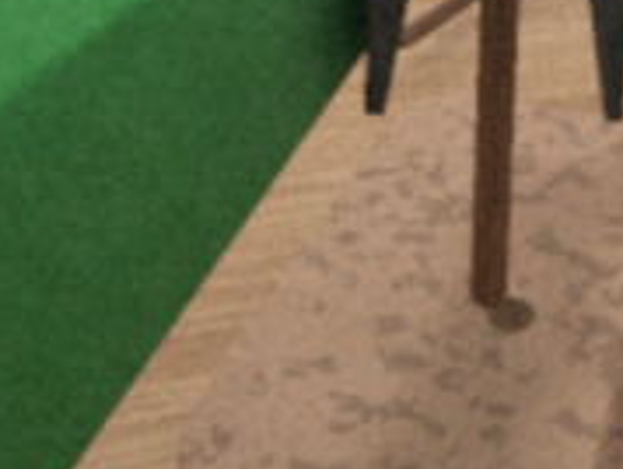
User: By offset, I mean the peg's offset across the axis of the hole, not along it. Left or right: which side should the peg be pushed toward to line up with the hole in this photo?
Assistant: right
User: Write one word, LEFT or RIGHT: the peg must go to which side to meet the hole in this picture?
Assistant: RIGHT
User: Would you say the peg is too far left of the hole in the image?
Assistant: Yes
